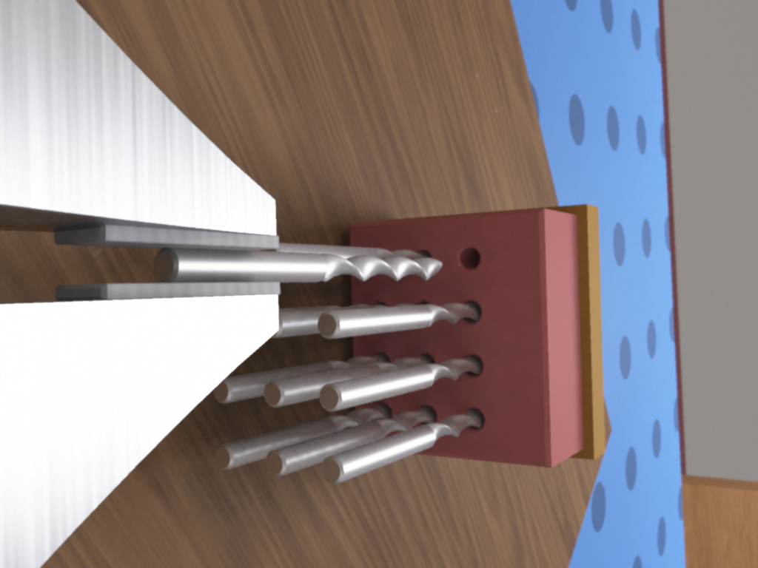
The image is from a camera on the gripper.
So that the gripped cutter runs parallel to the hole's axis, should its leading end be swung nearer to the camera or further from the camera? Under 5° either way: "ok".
ok
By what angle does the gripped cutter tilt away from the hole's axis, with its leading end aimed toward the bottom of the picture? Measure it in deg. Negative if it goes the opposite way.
0
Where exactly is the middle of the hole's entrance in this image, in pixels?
(468, 258)
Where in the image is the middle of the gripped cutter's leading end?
(433, 269)
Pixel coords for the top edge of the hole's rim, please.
(469, 247)
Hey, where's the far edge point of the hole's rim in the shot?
(458, 258)
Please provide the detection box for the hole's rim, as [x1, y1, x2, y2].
[458, 247, 479, 269]
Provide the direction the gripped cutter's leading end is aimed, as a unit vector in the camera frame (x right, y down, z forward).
[0.53, -0.01, 0.85]
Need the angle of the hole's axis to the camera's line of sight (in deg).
25°
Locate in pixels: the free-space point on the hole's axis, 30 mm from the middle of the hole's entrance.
(396, 255)
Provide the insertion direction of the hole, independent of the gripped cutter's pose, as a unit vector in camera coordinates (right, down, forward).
[0.53, -0.01, 0.85]
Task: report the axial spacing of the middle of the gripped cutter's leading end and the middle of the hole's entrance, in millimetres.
16.3 mm
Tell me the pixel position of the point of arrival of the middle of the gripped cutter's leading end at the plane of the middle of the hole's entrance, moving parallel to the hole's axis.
(470, 269)
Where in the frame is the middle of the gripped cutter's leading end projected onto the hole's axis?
(432, 256)
